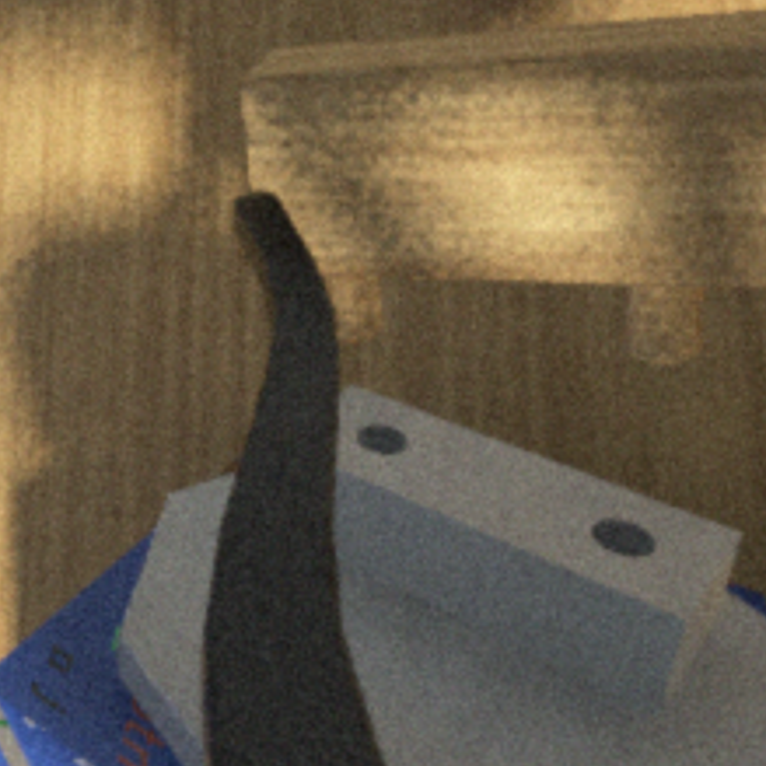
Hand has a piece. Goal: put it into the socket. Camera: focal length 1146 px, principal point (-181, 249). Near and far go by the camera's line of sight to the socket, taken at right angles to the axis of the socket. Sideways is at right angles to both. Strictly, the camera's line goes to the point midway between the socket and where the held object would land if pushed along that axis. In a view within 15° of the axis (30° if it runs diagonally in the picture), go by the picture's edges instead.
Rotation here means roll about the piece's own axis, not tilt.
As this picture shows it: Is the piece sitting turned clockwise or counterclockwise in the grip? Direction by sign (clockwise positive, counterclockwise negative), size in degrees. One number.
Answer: 29

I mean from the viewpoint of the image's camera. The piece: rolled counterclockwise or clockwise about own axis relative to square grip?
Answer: clockwise

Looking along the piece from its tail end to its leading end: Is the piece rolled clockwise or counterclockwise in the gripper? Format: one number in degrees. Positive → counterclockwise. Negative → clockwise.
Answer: -29

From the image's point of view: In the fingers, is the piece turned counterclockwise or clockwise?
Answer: clockwise
